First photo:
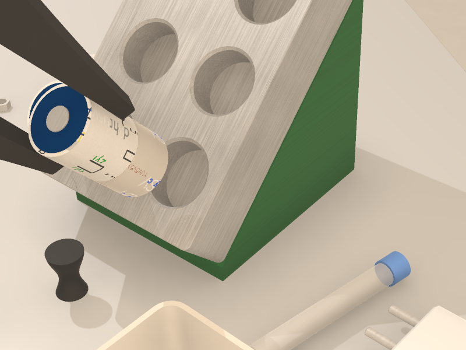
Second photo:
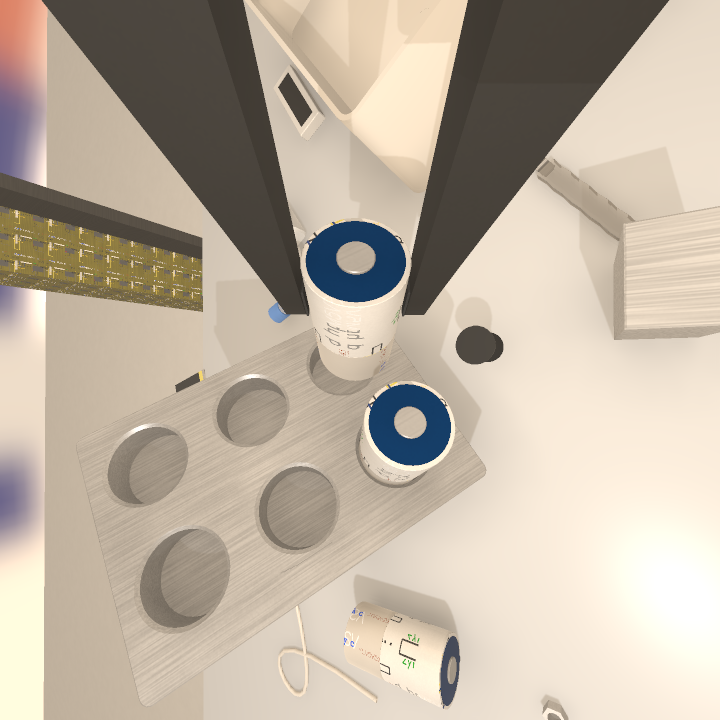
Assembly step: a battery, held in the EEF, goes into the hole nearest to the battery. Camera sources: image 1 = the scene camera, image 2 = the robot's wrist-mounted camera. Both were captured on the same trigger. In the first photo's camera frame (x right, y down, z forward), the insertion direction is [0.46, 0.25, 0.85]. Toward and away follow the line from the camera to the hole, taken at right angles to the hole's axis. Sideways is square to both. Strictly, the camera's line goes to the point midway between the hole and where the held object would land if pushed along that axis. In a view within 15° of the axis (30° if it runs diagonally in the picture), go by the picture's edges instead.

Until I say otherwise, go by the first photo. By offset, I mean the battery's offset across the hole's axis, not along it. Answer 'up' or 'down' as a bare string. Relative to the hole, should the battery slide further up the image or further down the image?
up
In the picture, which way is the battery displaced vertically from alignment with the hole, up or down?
Down
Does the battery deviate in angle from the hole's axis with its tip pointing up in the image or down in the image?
Down
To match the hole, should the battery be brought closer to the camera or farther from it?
Closer
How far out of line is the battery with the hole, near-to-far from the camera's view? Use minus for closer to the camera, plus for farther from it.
+6 mm
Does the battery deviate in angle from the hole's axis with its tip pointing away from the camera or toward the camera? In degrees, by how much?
Toward, 1°
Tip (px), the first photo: [138, 163]
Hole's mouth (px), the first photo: [176, 172]
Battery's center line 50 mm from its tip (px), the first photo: [74, 128]
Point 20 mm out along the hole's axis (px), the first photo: [154, 162]
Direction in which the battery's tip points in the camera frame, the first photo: [0.46, 0.30, 0.83]
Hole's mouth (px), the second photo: [341, 362]
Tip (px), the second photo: [355, 347]
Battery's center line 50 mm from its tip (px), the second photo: [355, 281]
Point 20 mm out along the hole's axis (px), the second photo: [341, 344]
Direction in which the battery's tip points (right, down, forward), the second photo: [-0.02, 0.39, 0.92]
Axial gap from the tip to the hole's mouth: 23 mm
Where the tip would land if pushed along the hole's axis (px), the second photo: [353, 367]
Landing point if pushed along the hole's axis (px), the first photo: [164, 176]
